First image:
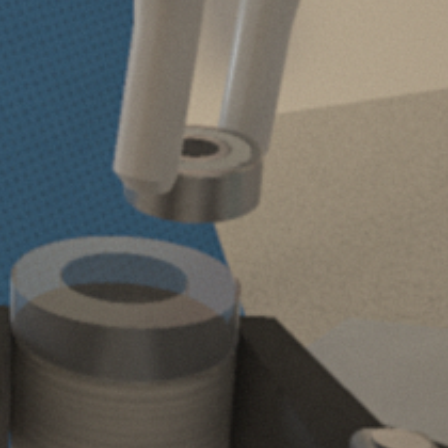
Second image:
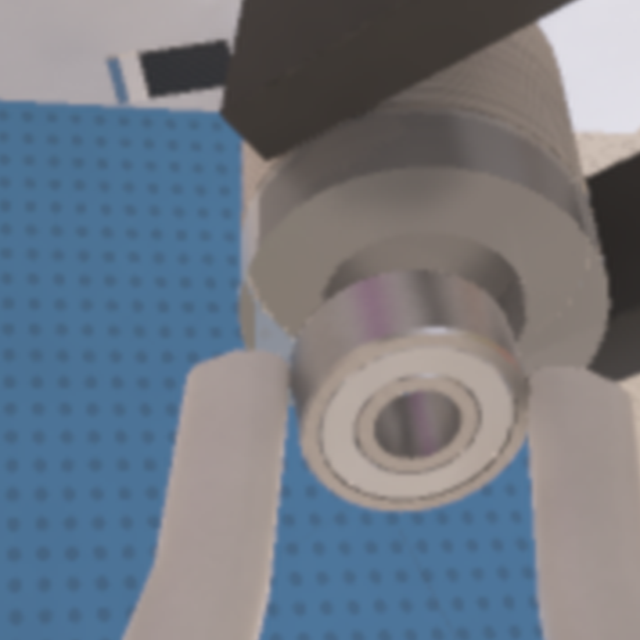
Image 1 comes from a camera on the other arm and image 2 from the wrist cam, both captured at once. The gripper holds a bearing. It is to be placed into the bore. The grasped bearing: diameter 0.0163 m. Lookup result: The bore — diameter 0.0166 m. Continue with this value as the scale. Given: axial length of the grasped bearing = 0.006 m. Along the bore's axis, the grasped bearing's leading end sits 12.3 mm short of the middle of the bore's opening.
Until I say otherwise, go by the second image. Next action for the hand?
Swing the bearing's rear end 8° left and 2° away from the camera, pivoting on its leading end. Shift the bearing 2 mm right and 8 mm away from the camera. Then guide it straight in.
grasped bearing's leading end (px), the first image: [191, 192]
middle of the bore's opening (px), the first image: [123, 276]
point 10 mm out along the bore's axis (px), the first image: [126, 203]
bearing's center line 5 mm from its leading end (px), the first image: [192, 155]
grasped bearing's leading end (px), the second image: [401, 361]
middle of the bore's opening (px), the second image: [423, 311]
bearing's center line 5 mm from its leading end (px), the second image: [414, 413]
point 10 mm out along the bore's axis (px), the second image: [433, 411]
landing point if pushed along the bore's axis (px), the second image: [391, 240]
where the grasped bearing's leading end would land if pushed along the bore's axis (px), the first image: [185, 285]
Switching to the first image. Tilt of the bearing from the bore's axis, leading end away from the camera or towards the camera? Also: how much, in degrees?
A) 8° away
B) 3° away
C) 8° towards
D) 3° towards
A
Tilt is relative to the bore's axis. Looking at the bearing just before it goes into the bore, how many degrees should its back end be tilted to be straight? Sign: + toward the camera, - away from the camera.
-8°
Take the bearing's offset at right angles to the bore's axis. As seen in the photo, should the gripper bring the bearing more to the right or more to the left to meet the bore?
It should bring it more to the left.
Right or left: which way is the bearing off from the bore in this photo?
It's off to the right.
